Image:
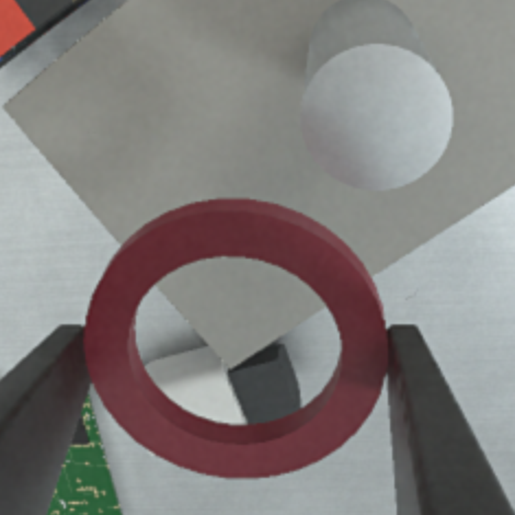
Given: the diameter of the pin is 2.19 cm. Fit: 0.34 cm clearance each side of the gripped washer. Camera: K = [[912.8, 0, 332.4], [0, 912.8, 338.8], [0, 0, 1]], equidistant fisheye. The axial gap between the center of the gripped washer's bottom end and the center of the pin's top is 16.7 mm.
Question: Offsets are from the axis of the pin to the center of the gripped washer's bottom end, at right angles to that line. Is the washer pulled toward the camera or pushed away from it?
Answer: pushed

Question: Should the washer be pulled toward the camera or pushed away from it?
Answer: pulled

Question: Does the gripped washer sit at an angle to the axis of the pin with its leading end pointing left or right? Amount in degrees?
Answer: 0 degrees

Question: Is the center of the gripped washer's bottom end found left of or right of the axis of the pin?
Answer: Left

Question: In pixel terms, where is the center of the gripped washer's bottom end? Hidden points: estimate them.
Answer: (237, 337)

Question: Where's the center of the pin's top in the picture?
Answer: (376, 118)

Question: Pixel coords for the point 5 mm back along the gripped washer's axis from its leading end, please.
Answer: (234, 355)

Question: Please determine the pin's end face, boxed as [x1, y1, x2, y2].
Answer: [300, 44, 452, 190]

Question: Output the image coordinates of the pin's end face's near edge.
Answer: (383, 44)

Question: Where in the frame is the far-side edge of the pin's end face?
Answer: (370, 190)

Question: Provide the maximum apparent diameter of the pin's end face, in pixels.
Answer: 152

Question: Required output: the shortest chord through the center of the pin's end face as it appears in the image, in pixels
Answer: 145

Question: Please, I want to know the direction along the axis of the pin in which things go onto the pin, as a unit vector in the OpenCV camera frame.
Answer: [0.00, -0.48, 0.88]

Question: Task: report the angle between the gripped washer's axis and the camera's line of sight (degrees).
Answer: 29

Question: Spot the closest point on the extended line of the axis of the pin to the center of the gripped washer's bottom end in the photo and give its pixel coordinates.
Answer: (383, 152)

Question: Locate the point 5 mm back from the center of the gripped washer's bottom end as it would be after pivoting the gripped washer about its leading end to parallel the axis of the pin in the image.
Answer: (234, 355)

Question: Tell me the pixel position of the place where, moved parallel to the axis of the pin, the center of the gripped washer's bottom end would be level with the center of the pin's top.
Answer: (247, 286)
